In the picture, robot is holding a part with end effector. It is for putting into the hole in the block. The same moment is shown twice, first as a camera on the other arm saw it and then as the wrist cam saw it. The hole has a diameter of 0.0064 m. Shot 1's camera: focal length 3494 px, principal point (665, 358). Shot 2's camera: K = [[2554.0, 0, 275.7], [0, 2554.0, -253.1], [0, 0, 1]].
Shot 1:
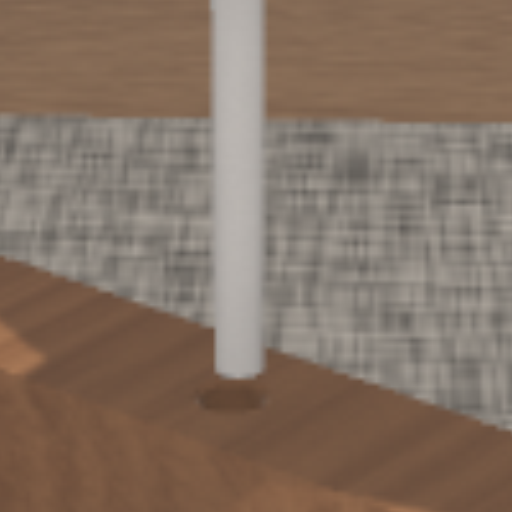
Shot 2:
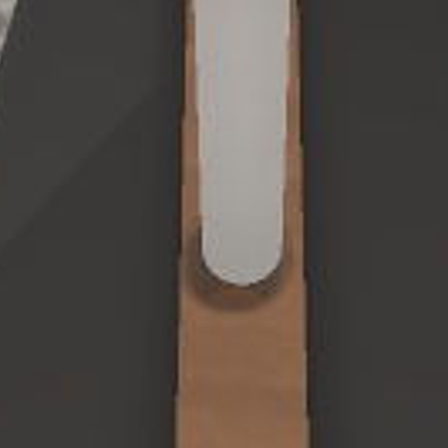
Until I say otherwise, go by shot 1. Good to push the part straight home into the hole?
No. Shift the part 1 mm left. Then slide it straight in.

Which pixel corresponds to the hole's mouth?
(231, 395)

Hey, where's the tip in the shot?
(239, 370)

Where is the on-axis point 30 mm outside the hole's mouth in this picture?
(229, 116)

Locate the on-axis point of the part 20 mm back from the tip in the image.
(238, 185)

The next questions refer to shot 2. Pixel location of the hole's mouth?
(234, 257)

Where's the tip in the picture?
(242, 249)

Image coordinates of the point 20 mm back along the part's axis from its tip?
(242, 106)

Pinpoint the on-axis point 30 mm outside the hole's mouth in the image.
(232, 35)

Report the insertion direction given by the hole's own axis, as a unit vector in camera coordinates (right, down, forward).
[-0.01, 0.56, 0.83]

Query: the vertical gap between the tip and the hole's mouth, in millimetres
3

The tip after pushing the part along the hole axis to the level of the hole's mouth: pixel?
(242, 266)

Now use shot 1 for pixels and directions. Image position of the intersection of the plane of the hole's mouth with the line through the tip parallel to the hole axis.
(239, 394)
